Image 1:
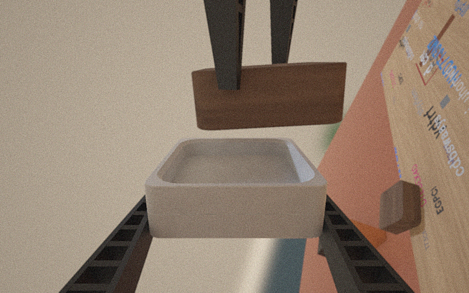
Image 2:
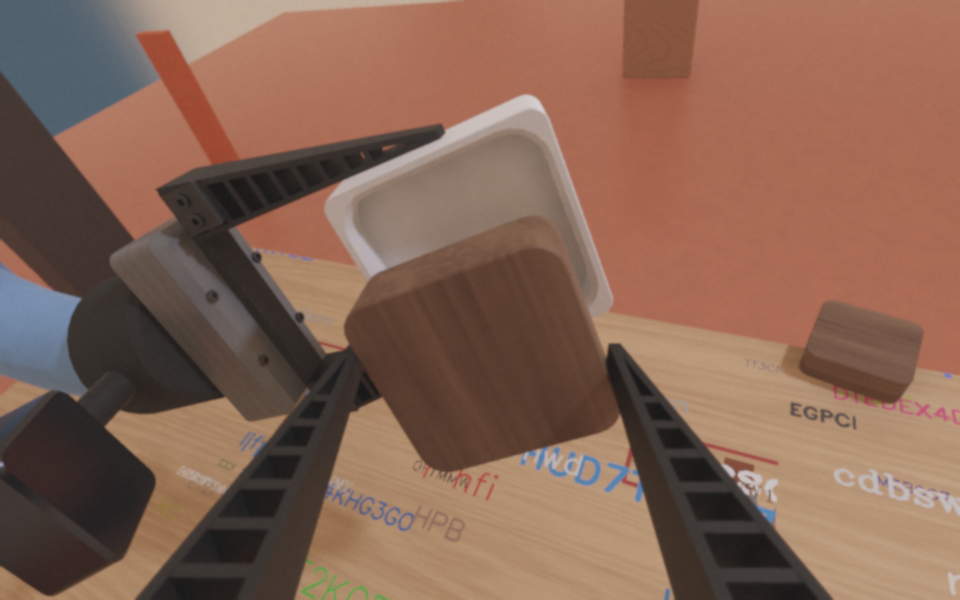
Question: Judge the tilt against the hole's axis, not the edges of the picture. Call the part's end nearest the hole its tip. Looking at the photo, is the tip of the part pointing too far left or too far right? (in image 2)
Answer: It's pointing too far right.
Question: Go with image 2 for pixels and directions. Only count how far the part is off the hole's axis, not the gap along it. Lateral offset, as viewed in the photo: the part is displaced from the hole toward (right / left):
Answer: Right
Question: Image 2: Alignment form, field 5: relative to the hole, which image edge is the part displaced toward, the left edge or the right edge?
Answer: Right edge
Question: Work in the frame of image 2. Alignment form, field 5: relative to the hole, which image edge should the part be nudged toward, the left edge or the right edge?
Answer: Left edge
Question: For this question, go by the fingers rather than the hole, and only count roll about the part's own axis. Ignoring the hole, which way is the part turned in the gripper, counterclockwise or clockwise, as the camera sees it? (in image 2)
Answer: It's turned counterclockwise in the gripper.
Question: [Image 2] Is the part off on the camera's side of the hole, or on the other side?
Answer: the other side
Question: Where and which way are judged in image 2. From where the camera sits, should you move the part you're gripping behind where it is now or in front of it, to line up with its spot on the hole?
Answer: In front
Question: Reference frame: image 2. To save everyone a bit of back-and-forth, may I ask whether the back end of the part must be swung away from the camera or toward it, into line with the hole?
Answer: Away
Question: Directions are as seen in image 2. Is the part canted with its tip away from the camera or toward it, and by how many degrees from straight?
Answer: Tip away from the camera, 2.0°
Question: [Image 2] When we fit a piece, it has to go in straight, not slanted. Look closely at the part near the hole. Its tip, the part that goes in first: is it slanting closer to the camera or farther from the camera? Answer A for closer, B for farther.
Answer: B
